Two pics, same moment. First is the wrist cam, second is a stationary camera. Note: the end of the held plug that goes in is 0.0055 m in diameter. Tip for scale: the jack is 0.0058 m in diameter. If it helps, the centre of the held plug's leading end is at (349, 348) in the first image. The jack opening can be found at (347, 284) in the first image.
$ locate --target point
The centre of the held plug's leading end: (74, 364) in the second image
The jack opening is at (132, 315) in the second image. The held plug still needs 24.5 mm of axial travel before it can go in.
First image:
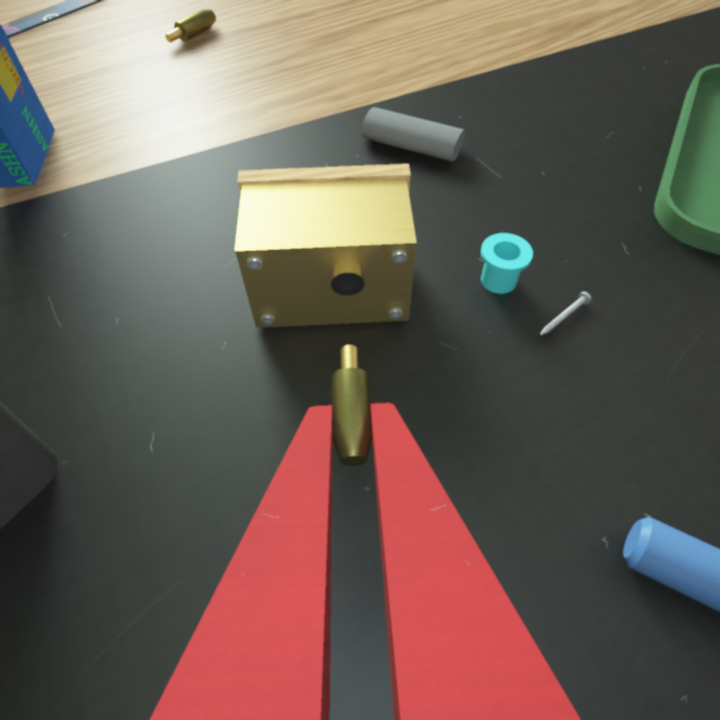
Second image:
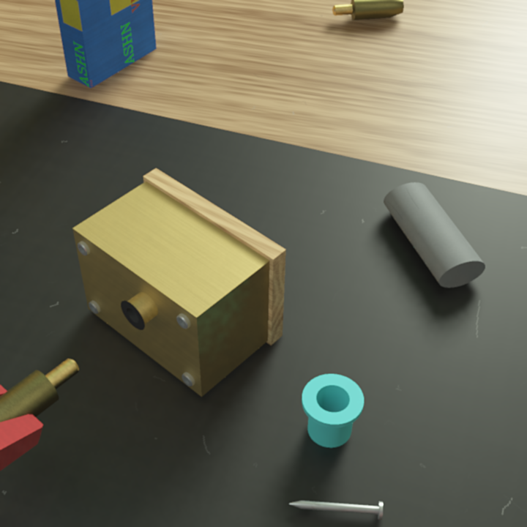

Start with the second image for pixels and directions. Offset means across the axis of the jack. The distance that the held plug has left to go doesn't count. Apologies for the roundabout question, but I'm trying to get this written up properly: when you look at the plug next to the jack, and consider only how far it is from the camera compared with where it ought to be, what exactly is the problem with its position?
It's too far from the camera
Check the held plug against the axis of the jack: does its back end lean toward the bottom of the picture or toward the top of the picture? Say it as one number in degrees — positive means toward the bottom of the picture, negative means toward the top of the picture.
0
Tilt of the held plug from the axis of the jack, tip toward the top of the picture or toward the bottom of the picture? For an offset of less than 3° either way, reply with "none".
none
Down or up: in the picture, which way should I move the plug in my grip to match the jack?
up
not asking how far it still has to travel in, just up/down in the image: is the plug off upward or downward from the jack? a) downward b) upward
a
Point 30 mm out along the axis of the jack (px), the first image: (351, 356)
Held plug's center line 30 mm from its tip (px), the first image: (352, 433)
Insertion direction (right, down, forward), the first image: [-0.06, -0.82, 0.58]
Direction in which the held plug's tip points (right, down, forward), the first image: [-0.05, -0.83, 0.55]
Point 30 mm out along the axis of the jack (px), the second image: (60, 368)
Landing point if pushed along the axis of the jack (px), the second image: (132, 321)
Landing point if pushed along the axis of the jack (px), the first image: (346, 291)
